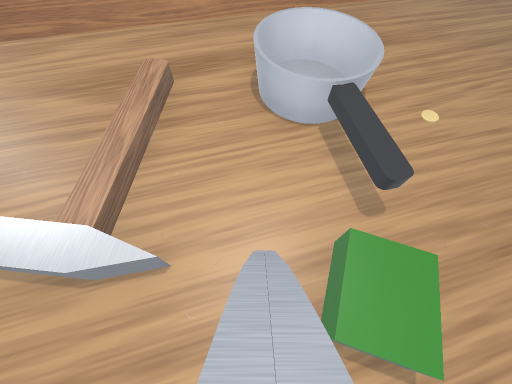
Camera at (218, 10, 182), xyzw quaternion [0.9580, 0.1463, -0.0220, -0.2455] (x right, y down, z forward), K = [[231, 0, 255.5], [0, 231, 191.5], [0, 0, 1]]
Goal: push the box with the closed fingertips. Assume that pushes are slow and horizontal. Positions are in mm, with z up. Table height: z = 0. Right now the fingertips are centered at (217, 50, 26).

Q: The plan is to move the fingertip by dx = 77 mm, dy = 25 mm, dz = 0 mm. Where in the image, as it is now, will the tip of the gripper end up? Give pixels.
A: (382, 251)

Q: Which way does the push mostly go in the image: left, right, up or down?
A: right

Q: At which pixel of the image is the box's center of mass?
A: (377, 296)

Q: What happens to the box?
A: It slides, and turns clockwise by about 40° (seen from above).

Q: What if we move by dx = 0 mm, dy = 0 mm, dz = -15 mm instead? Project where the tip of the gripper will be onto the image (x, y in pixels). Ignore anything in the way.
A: (263, 257)
